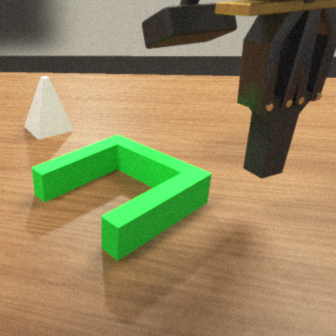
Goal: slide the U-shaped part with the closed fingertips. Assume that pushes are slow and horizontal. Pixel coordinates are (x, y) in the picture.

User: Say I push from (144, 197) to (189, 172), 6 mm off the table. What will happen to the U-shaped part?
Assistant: It slides, and turns counterclockwise by about 15° (seen from above).
